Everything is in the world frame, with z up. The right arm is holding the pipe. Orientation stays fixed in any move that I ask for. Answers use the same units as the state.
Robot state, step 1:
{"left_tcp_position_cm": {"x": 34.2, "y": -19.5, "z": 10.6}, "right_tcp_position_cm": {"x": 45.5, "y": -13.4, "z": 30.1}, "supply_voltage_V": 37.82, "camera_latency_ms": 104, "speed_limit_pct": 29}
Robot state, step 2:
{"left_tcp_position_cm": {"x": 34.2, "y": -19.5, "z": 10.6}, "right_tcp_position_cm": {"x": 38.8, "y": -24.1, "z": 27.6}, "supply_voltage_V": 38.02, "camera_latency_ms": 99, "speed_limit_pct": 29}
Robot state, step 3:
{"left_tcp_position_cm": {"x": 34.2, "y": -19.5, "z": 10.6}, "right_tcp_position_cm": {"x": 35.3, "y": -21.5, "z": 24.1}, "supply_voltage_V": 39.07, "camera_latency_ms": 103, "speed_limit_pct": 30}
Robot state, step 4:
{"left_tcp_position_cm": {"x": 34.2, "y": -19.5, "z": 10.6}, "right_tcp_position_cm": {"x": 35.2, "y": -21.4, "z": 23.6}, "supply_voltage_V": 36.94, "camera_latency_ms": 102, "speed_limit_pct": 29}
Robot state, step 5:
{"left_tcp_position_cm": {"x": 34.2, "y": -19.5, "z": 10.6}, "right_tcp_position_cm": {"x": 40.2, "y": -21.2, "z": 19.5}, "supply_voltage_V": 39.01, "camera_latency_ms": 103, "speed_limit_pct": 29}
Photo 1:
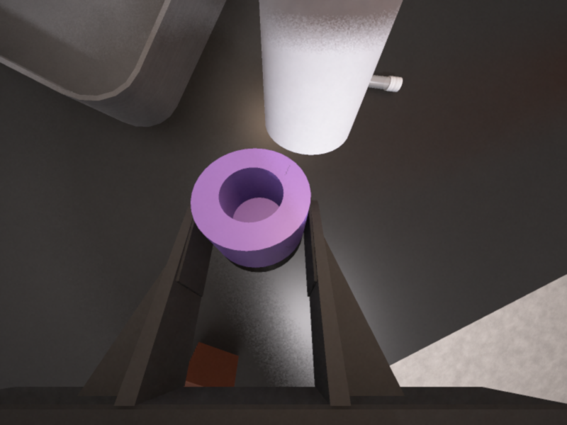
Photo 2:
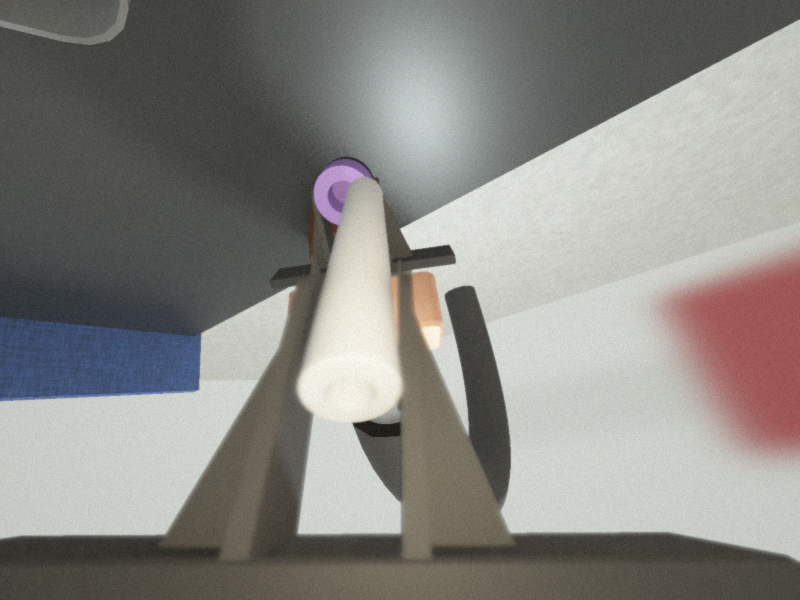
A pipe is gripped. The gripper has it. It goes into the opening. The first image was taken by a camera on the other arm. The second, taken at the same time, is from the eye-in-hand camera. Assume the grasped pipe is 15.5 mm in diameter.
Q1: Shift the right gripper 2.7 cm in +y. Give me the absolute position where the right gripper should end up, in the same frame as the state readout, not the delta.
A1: {"x": 40.2, "y": -18.5, "z": 19.5}
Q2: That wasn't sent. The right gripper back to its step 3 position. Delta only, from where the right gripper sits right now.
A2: {"x": -4.9, "y": -0.3, "z": 4.6}
